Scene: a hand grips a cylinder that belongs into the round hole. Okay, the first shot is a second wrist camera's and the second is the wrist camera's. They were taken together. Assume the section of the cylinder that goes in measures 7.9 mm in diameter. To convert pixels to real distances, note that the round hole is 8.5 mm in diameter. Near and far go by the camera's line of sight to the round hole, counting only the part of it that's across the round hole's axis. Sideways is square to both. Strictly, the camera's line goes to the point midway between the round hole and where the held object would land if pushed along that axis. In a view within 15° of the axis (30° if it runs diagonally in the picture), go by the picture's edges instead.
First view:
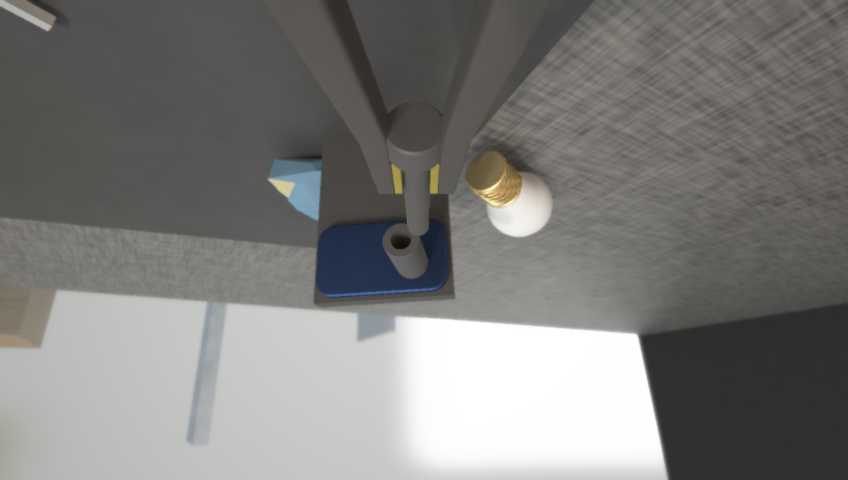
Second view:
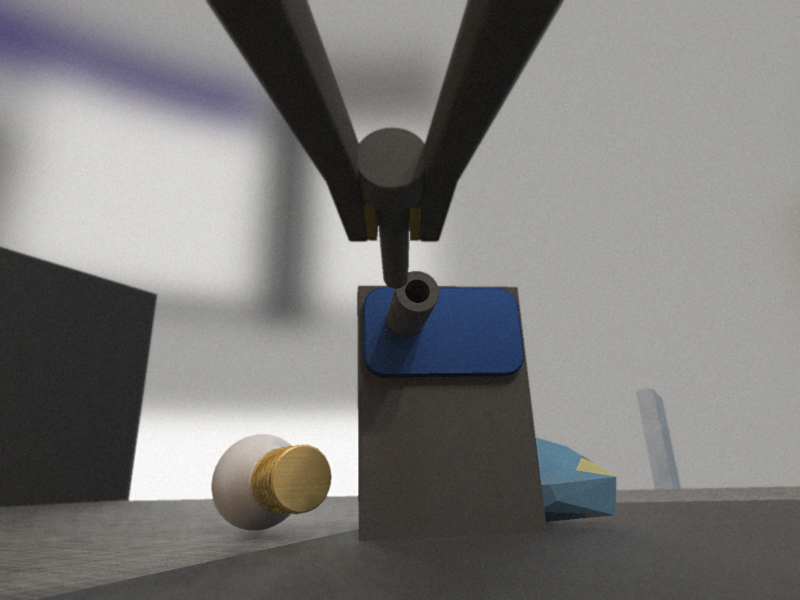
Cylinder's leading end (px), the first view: [418, 225]
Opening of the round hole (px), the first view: [400, 239]
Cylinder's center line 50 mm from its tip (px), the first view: [415, 153]
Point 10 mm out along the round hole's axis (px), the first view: [396, 230]
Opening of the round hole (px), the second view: [417, 291]
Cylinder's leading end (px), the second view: [395, 277]
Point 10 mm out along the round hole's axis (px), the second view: [422, 280]
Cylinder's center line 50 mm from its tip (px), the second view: [392, 189]
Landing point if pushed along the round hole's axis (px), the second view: [391, 291]
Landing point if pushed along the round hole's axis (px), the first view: [422, 237]

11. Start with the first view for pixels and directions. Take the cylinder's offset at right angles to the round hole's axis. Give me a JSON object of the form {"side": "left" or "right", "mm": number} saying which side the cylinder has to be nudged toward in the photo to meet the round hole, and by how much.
{"side": "left", "mm": 8.3}

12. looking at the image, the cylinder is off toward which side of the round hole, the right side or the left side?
the right side

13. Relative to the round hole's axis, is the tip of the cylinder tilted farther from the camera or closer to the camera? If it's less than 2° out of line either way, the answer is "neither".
Farther

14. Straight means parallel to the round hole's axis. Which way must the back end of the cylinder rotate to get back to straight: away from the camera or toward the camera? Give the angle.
Away from the camera, 2.8°
